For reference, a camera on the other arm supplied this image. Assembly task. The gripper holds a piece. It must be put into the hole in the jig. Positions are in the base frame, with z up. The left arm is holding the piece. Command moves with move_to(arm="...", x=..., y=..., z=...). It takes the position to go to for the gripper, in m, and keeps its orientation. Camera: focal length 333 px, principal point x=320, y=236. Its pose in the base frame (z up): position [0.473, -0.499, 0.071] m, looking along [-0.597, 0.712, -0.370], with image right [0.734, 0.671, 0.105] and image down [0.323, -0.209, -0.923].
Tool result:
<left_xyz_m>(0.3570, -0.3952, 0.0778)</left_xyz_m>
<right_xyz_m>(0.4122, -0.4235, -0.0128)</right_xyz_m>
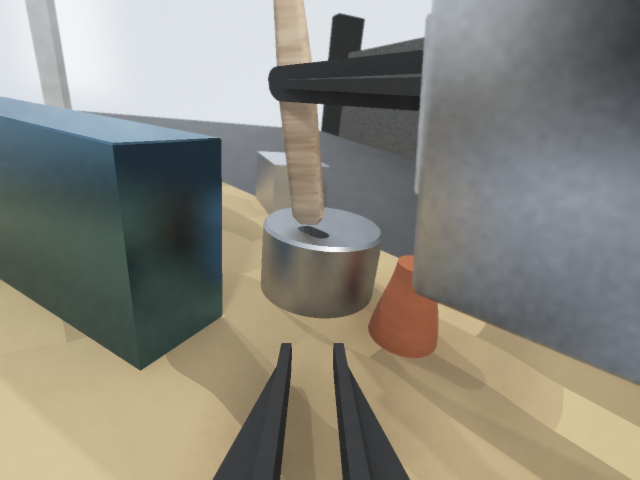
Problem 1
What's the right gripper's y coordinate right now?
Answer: -0.4235
